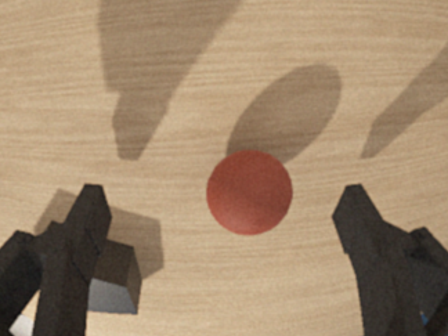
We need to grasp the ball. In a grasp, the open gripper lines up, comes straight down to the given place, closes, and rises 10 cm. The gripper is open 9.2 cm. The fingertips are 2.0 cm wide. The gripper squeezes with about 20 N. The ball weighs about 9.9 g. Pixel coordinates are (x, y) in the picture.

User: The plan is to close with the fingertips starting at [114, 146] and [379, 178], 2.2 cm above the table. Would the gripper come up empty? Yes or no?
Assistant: Yes
